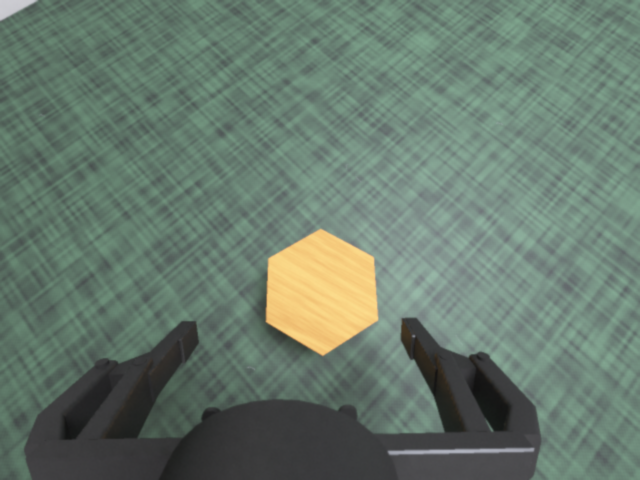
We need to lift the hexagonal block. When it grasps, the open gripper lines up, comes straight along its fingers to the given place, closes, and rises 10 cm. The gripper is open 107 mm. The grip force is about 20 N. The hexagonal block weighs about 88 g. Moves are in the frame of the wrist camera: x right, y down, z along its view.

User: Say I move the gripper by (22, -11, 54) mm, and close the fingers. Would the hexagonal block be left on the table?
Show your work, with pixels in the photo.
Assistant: Open fingertips: (261, 292) and (409, 290)
Their height above the table: 14 mm
Way in: clear.
The fingers overlap it by 28 mm from their tips.
Width at the pads: 70 mm
Once gripped, the pads press on it head-on.
Weight: about 88 g
Center of mass: (321, 291)
The pads can hold that.
Answer: No

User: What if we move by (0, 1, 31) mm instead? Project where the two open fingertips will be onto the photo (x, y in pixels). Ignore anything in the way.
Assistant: (219, 317) and (386, 314)

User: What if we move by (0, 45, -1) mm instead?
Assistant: (196, 420) and (401, 416)

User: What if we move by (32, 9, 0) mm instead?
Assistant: (259, 348) and (461, 345)

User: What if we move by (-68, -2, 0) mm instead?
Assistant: (69, 327) and (272, 324)

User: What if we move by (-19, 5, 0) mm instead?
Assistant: (161, 342) and (364, 339)

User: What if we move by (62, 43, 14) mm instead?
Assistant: (317, 397) and (501, 394)
